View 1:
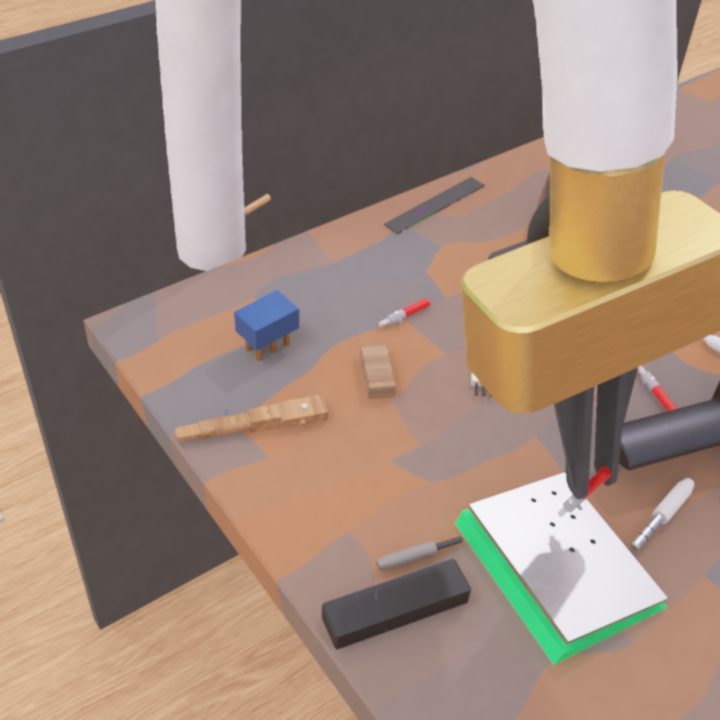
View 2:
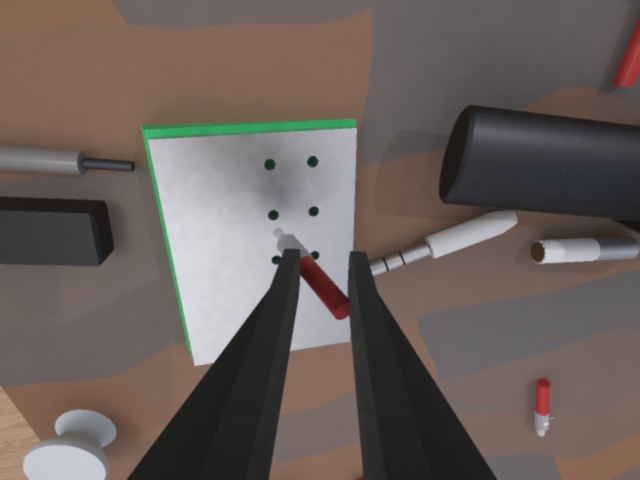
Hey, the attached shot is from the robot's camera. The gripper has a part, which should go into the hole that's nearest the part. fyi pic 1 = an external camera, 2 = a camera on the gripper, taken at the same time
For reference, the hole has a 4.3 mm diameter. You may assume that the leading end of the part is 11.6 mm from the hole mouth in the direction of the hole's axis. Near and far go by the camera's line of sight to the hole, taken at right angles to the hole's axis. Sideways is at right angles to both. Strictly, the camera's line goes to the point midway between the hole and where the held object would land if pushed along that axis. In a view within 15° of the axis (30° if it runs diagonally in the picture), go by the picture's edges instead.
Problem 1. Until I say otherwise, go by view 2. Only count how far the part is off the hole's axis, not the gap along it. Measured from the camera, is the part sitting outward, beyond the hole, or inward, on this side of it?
Outward
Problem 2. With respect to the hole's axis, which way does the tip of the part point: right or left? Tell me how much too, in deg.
left, 15 degrees
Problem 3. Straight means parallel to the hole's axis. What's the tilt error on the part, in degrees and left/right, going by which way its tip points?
15° left
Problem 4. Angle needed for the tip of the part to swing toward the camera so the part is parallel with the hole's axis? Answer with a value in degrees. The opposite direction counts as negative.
-13
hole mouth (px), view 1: (552, 524)
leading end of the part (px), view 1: (559, 514)
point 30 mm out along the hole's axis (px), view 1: (567, 491)
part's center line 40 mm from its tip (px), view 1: (602, 475)
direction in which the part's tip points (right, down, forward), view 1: [-0.49, 0.65, 0.58]
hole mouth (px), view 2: (273, 215)
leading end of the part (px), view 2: (277, 232)
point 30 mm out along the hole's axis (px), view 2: (284, 250)
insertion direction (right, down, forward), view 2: [-0.20, -0.43, 0.88]
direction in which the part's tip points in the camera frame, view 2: [-0.49, -0.52, 0.70]
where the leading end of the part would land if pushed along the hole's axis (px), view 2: (273, 220)
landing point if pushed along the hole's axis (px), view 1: (554, 526)
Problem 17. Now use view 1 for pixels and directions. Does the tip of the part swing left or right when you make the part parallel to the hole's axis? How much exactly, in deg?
right, 18 degrees
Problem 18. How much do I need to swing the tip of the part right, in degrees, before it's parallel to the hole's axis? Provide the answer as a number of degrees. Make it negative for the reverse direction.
18
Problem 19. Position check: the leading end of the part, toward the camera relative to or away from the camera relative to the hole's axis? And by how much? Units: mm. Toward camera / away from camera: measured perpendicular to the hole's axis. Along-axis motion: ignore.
toward, 1.2 mm
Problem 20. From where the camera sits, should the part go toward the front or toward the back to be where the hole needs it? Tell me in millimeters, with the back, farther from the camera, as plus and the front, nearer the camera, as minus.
+1.2 mm
